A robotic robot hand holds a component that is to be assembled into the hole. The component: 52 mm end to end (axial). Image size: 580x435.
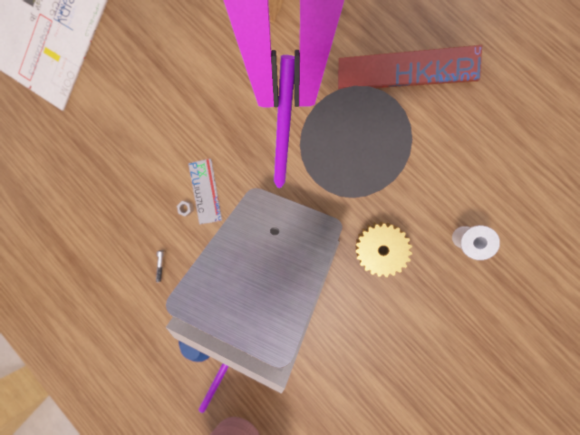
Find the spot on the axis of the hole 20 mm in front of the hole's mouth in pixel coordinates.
[277, 207]

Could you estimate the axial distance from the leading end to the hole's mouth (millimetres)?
34 mm

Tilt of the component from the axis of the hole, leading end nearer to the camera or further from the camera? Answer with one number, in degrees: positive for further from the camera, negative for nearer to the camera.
-8.8

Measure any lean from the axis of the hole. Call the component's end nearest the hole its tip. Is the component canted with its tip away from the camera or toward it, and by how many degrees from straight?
Tip toward the camera, 8.8°

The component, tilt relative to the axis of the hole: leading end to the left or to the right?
Right

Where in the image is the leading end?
[279, 186]

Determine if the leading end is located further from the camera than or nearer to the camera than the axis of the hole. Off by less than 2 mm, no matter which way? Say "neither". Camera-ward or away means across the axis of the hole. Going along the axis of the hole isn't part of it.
neither

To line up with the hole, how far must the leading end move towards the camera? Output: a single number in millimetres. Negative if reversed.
+1

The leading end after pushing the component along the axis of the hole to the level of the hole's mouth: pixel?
[274, 230]
